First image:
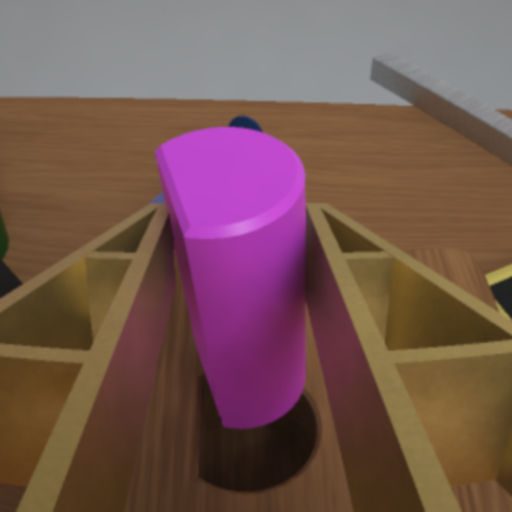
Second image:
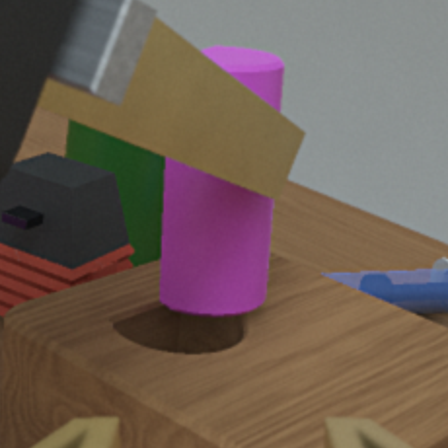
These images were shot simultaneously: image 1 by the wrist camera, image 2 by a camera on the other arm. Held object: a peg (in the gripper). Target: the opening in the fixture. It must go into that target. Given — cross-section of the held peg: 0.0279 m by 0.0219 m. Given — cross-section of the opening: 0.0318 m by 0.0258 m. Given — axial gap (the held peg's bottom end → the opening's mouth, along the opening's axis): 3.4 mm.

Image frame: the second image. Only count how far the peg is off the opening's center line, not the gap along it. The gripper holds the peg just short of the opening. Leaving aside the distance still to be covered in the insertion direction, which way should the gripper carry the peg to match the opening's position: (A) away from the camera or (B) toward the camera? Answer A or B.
B
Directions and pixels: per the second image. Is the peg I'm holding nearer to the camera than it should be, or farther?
It's farther than it should be.
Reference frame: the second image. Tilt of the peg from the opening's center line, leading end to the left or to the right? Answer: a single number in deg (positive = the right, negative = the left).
3
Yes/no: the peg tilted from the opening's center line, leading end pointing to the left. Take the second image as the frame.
No
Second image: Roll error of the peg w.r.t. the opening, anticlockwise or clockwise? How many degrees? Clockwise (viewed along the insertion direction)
Anticlockwise, 17°
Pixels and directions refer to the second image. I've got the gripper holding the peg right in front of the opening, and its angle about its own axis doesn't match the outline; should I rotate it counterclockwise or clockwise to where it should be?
Rotate it 17° clockwise.
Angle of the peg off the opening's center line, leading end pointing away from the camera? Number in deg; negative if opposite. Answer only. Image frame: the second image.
-3
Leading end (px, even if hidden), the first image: (243, 377)
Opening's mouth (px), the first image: (245, 425)
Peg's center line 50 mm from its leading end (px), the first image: (221, 214)
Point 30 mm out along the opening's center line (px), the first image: (246, 349)
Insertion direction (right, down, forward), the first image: [0.00, 0.83, 0.56]
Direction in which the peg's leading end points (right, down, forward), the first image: [0.08, 0.83, 0.56]
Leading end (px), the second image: (208, 297)
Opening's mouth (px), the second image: (178, 321)
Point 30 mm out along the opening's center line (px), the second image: (192, 203)
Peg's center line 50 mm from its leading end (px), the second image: (221, 94)
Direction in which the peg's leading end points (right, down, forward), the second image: [-0.06, 0.93, 0.36]
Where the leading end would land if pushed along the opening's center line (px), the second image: (207, 309)
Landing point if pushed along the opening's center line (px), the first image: (243, 385)
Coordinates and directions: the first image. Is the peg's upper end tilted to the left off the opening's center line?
Yes
